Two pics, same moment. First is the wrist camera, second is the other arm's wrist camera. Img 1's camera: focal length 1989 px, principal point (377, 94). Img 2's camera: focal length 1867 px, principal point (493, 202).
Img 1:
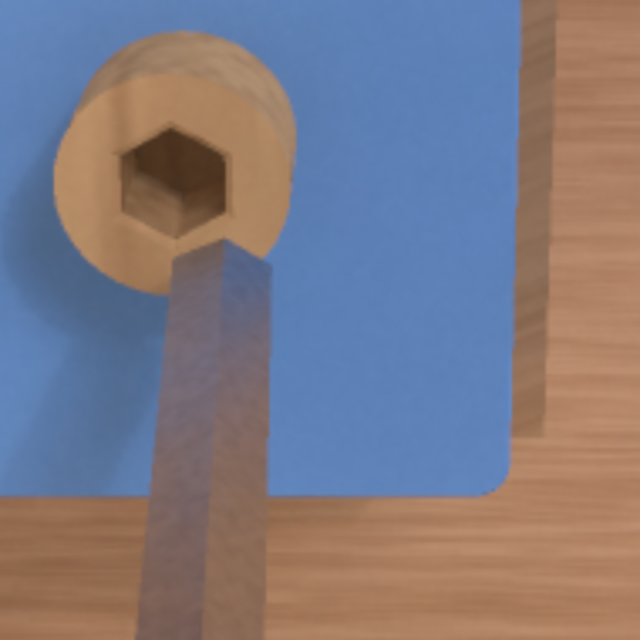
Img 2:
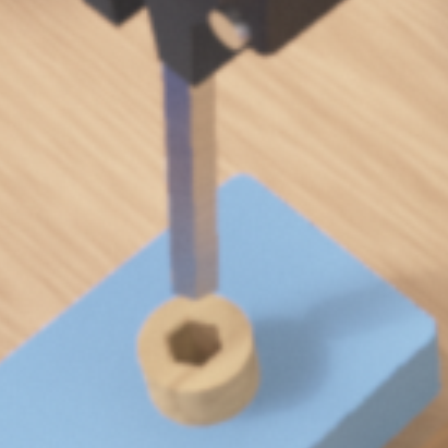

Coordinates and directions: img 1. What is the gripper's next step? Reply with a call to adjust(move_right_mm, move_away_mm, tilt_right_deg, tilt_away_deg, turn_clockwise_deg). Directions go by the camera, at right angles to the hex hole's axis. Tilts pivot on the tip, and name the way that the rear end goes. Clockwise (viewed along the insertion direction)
adjust(-4.4, -3.3, -4, -10, -7)
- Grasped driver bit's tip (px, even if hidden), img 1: (220, 281)
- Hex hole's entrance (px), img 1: (172, 187)
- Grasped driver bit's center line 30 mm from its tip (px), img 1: (200, 614)
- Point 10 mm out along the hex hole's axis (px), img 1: (156, 245)
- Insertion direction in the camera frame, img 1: [0.00, -0.32, 0.95]
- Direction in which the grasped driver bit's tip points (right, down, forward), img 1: [-0.03, -0.49, 0.87]
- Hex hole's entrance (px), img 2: (194, 341)
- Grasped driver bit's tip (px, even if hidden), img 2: (194, 284)
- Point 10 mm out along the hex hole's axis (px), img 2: (184, 301)
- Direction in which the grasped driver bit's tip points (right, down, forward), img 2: [-0.09, 0.71, 0.70]
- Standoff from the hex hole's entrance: 6 mm
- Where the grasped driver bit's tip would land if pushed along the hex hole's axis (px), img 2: (200, 307)
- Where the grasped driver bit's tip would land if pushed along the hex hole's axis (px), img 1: (227, 245)
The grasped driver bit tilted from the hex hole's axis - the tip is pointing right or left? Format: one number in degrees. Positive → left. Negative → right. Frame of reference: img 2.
8
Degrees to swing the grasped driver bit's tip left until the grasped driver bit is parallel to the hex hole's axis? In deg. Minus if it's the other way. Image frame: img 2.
-8
